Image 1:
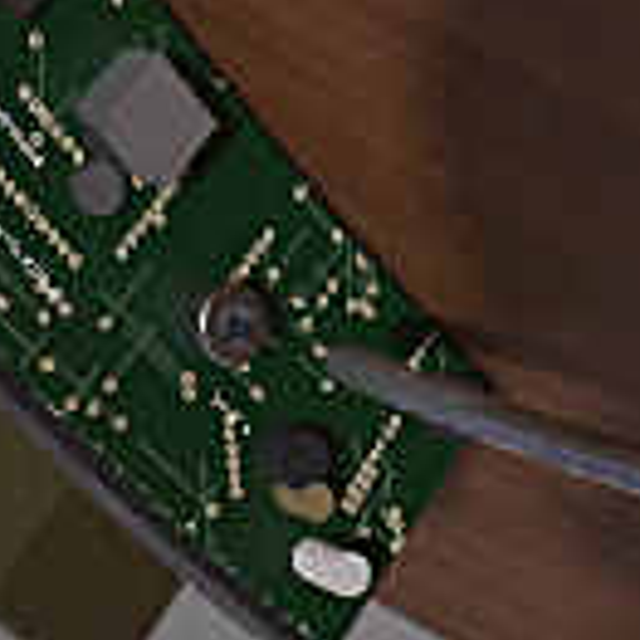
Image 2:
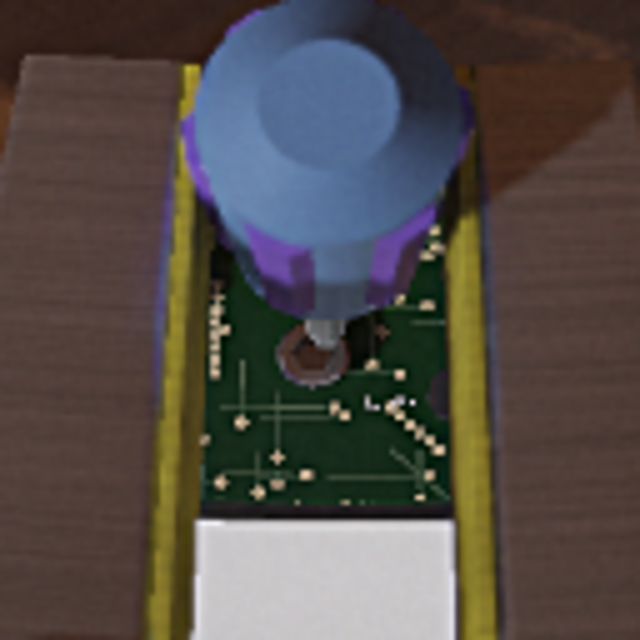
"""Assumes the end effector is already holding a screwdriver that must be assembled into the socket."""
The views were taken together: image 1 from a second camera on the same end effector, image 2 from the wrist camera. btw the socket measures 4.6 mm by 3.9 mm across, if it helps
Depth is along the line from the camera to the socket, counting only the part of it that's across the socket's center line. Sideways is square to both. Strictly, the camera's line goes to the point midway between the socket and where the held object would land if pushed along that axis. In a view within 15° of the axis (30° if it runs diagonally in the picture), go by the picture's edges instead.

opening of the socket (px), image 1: [235, 326]
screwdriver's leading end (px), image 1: [338, 361]
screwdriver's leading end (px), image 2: [326, 332]
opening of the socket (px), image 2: [313, 353]
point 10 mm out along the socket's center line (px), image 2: [310, 342]
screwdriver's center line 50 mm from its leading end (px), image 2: [326, 278]
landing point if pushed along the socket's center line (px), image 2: [329, 348]
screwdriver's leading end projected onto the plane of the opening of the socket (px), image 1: [250, 335]
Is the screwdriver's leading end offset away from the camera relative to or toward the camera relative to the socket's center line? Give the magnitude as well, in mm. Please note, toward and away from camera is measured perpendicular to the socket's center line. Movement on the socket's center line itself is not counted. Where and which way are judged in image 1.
away, 1.8 mm
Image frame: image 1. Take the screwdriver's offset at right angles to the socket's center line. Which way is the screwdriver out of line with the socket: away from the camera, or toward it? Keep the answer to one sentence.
It is out of line away from the camera.
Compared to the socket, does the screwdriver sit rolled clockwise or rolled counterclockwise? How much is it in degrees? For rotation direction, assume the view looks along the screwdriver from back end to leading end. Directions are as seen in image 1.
Hard to tell from this view: somewhere between 6° clockwise and 28° counterclockwise. A closer look or another angle would help.
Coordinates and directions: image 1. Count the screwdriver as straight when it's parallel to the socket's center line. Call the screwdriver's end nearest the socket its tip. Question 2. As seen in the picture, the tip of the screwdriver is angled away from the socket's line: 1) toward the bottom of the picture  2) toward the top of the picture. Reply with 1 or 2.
2
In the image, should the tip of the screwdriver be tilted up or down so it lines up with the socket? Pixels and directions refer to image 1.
down
